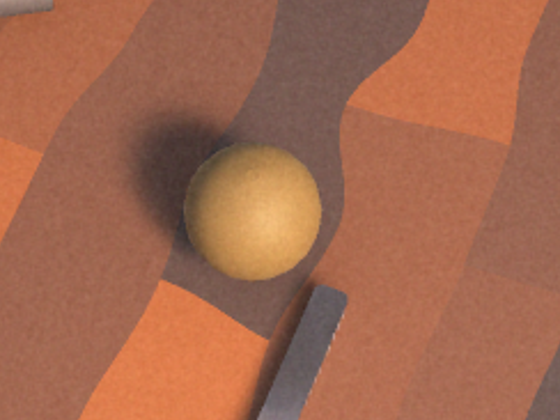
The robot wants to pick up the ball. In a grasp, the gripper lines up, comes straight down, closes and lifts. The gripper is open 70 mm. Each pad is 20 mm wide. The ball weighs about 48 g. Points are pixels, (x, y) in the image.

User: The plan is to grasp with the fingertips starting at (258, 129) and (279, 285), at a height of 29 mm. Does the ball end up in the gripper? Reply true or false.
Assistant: true
